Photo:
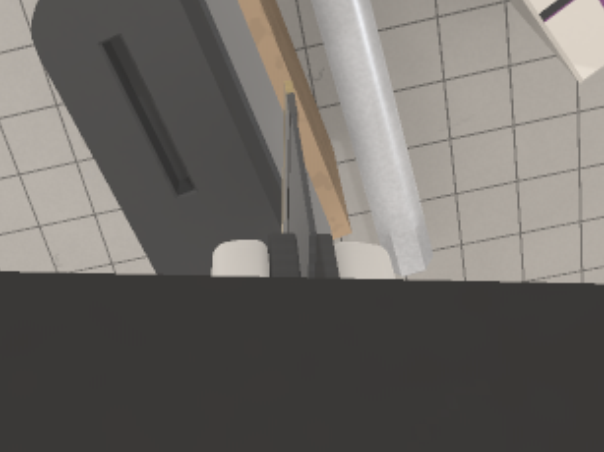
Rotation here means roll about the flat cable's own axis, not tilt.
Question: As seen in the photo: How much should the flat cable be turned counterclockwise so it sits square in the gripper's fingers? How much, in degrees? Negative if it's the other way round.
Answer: -2
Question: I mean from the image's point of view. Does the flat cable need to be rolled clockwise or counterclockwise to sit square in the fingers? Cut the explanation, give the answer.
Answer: Clockwise
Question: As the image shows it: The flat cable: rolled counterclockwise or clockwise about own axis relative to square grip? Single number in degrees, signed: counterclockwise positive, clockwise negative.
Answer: +2
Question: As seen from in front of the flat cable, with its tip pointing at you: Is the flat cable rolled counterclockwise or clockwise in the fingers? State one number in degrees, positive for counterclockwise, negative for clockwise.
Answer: -2
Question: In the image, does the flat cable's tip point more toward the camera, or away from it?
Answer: Away
